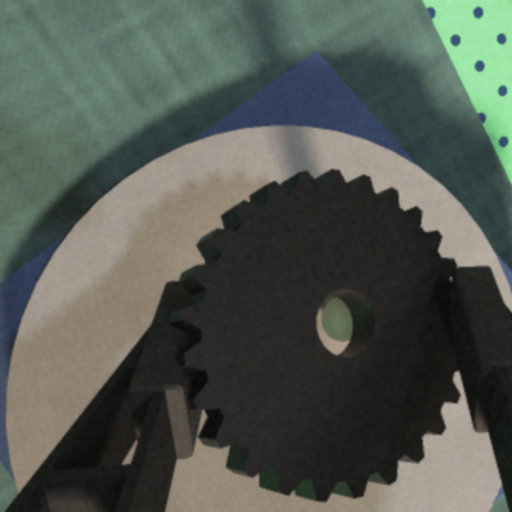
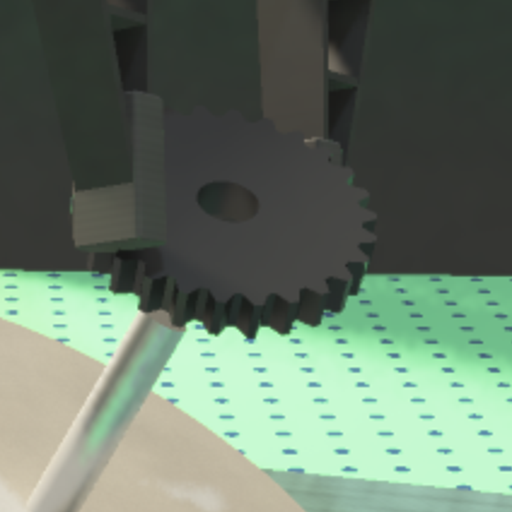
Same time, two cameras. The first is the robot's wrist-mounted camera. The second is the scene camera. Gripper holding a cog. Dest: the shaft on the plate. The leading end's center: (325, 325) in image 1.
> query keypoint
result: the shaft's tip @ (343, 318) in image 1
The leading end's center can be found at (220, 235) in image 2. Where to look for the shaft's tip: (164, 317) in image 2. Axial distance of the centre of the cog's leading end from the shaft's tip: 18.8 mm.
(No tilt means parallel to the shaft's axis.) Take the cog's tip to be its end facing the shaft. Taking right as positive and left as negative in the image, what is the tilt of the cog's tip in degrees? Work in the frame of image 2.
14°
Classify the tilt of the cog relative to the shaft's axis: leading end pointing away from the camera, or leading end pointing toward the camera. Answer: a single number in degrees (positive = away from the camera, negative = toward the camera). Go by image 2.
+25
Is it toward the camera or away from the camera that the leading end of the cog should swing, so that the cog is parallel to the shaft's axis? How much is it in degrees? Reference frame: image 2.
toward, 25°
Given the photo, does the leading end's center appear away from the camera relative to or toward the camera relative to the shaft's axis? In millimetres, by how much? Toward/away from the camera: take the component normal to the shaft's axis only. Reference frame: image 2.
away, 4 mm
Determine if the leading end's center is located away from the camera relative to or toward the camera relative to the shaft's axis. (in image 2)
away
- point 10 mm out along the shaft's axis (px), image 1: (344, 318)
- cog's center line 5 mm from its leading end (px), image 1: (337, 323)
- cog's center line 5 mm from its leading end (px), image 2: (225, 215)
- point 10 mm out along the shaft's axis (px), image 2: (189, 274)
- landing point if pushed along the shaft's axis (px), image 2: (173, 315)
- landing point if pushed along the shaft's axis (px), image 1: (326, 325)
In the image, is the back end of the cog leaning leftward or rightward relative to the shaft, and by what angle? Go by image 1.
Rightward, 28°
